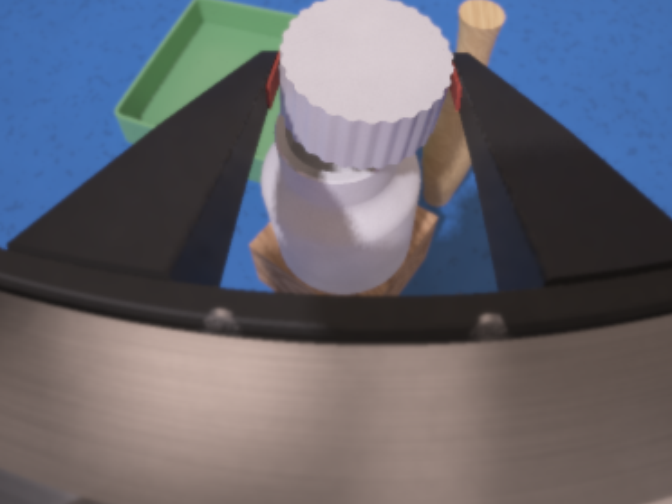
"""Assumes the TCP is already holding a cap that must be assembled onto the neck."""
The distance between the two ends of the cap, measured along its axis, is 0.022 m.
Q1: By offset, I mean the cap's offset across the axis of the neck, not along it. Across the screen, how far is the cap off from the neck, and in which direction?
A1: 7.1 mm to the right
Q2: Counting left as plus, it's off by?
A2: -7.1 mm
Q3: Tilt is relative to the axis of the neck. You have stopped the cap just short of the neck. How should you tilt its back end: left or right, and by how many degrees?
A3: Left, 6.6°
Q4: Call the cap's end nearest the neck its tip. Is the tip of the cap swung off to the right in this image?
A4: No.
